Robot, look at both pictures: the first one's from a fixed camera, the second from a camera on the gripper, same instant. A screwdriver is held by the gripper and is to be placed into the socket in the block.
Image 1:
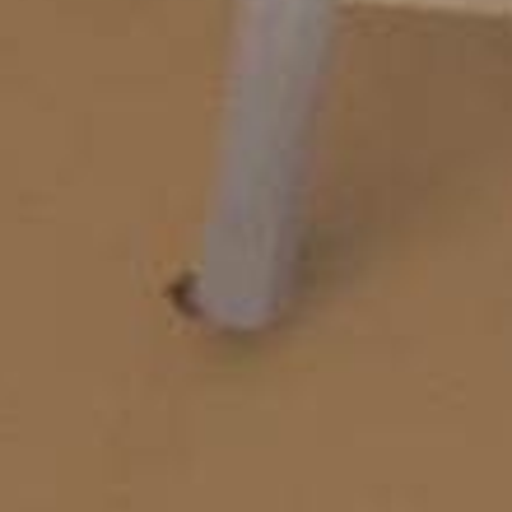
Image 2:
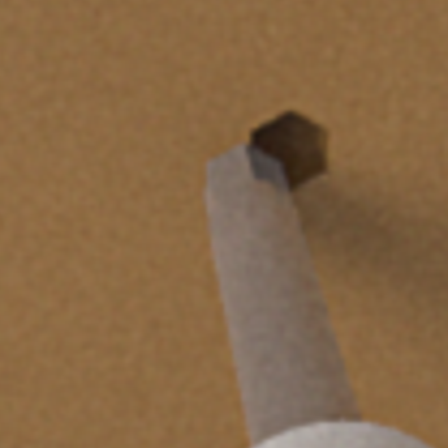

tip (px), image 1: (239, 309)
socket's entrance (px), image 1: (211, 294)
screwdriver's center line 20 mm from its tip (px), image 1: (278, 67)
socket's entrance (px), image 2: (290, 152)
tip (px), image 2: (242, 181)
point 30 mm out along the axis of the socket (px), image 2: (322, 285)
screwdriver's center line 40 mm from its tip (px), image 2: (292, 378)
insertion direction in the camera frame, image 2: [0.02, -0.36, 0.93]
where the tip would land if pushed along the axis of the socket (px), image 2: (241, 174)
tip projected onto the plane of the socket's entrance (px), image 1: (236, 327)
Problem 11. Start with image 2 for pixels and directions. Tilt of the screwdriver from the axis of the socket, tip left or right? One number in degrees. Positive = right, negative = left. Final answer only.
-1
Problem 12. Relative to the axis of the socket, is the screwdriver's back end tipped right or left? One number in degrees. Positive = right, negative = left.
1
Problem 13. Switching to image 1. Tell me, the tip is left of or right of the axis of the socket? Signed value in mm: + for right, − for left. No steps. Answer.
2.1
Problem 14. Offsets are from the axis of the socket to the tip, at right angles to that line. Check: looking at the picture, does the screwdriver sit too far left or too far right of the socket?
Too far right
